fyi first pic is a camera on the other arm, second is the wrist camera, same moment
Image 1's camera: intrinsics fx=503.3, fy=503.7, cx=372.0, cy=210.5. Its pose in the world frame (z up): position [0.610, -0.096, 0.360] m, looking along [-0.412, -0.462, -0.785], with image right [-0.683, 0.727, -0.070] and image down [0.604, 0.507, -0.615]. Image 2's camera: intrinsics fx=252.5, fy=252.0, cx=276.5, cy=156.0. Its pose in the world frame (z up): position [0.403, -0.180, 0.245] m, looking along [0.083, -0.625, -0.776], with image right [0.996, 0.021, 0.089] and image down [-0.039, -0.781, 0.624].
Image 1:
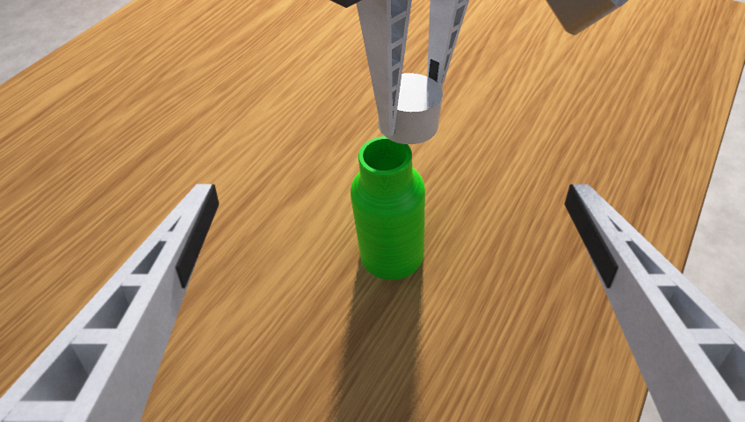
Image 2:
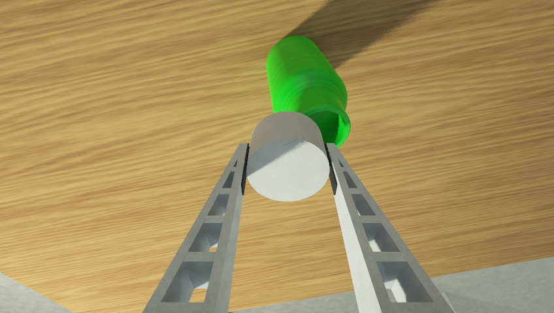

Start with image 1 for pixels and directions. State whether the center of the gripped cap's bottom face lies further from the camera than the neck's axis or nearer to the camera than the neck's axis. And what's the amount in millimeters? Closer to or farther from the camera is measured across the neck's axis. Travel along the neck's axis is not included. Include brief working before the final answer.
Image 1: leading end at (408, 124), neck at (384, 154)
Image 2: leading end at (286, 142), neck at (321, 132)
Let g be the gap along the axis, d the offset away from image 1's camera, and s the offset to the right in image 1
s ≈ 16.3 mm
In image 1 it looks 18.5 mm out along the axis: 0.7 g + 0.71 d - 0.02 s = 18.5
In image 2 it looks -20.4 mm across the axis (right is positive): -0.95 d - 0.3 s = -20.4
Solving: g = 10.3 mm, d = 16.3 mm
So: Further, 16.3 mm
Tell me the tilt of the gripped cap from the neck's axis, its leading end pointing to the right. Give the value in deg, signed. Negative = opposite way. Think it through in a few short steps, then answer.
Leading end at (408, 124)
20 mm back along its center line: (410, 99)
If it were straight, that would be at (407, 100)
The difference has a component of 2.5 px to the right
At about 1.57 px/mm, that's 2.5 / 1.57 = 1.6 mm
Its rear end leans asin(1.6 / 20) = 5° that way, so its leading end points to the left
So: -5
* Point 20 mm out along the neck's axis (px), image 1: (383, 132)
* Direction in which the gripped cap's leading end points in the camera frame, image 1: [-0.01, 0.65, 0.76]
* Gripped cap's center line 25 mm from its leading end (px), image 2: (287, 171)
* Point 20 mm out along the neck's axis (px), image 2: (330, 152)
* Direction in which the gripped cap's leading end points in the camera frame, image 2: [0.00, -0.61, 0.80]
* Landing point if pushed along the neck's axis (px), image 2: (284, 132)
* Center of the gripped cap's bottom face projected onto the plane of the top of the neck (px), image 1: (408, 135)
